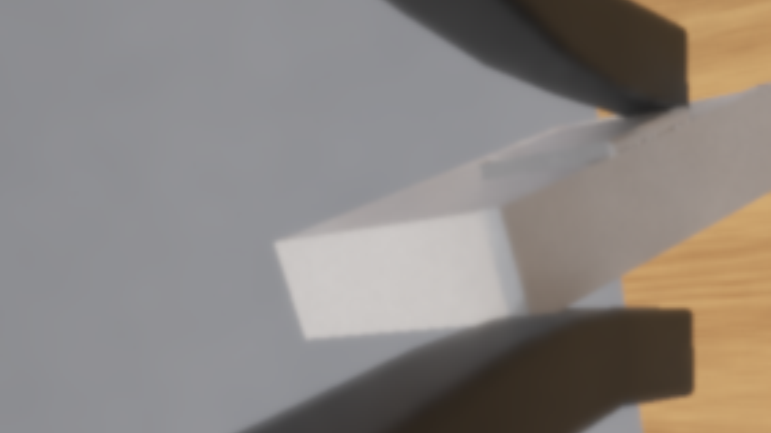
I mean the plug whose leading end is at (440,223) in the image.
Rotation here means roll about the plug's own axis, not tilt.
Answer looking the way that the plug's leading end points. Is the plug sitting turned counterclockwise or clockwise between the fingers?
Counterclockwise
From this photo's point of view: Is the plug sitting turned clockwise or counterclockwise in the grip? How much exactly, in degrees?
19 degrees counterclockwise
